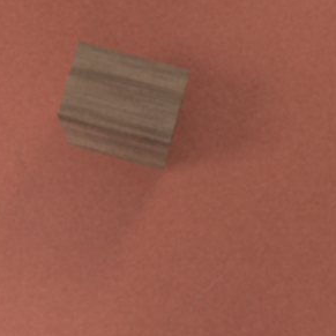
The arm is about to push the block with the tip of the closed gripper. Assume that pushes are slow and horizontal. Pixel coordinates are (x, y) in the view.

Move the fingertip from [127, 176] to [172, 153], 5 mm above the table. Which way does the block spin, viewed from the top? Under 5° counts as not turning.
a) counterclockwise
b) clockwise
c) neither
a
